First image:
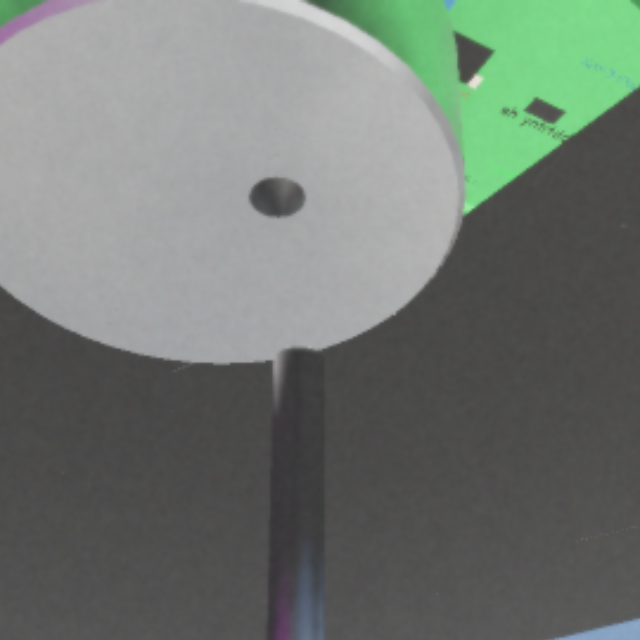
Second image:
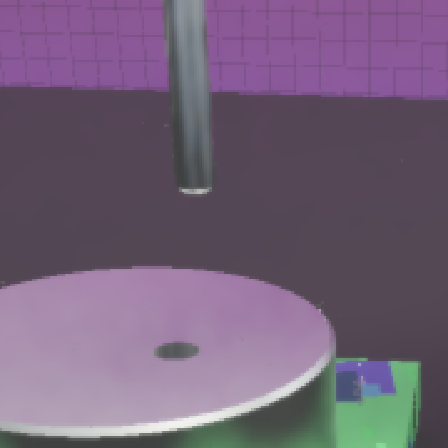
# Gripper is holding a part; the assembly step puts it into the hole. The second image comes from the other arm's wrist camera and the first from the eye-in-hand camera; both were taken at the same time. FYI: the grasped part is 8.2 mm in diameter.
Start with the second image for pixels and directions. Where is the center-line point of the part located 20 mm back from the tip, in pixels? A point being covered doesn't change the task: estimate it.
[189, 89]
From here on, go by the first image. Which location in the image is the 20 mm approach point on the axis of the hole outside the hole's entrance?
[275, 292]
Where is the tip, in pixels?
[299, 354]
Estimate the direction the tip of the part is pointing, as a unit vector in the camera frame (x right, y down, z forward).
[0.02, -0.94, 0.35]
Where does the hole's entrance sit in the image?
[277, 197]
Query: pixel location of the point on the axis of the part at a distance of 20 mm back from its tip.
[297, 468]
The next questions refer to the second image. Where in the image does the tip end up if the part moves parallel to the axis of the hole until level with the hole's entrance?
[206, 352]
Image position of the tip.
[196, 190]
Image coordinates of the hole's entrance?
[176, 351]
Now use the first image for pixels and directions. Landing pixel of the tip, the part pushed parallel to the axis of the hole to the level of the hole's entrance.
[301, 176]
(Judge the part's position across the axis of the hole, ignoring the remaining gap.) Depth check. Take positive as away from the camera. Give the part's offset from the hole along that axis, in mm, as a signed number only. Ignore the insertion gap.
-5.2
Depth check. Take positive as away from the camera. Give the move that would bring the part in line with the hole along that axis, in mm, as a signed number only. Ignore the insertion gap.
+5.2
